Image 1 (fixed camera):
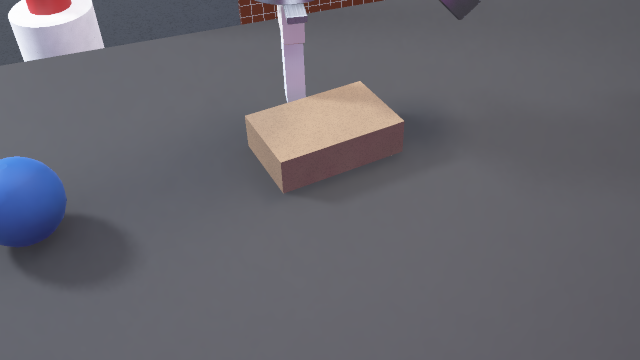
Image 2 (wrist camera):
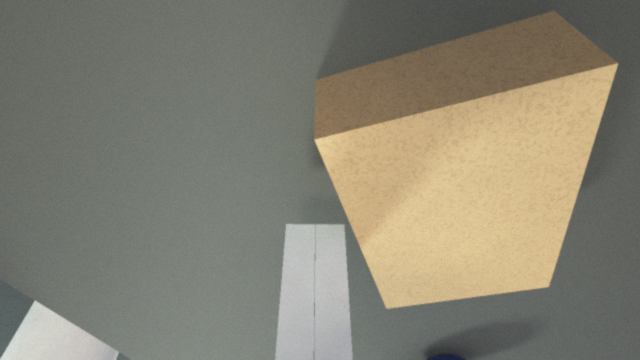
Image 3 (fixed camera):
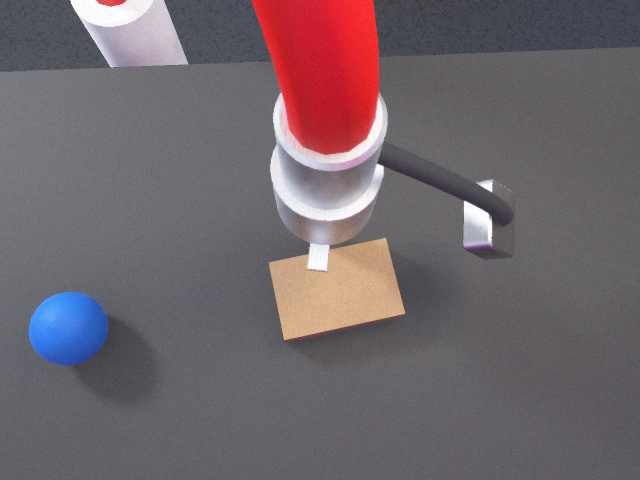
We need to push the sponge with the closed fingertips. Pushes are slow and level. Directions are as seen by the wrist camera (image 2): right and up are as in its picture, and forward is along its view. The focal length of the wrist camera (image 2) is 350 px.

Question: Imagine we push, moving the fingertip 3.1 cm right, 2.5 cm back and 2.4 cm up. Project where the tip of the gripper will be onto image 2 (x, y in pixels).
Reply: (409, 173)

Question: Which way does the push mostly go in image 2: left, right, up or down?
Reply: right

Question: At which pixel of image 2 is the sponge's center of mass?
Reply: (448, 198)

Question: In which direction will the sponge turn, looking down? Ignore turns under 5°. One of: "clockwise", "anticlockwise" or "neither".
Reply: clockwise

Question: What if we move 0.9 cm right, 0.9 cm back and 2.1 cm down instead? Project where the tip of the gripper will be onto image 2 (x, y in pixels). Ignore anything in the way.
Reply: (340, 294)
